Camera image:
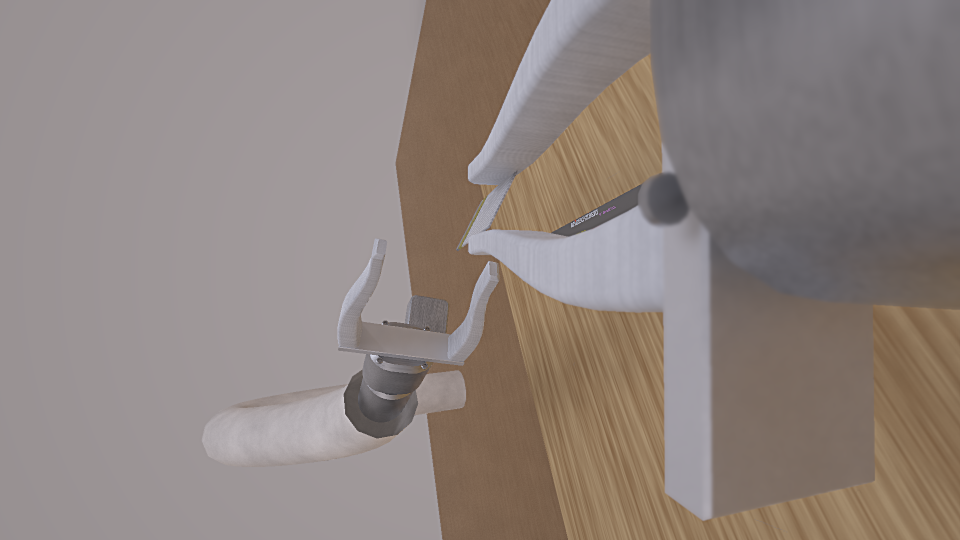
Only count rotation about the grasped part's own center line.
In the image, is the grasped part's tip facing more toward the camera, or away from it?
away
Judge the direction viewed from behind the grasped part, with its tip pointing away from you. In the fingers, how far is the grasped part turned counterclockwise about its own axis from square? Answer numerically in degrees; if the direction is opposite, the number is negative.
-29
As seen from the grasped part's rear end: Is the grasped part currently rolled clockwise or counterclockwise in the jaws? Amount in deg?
29° clockwise
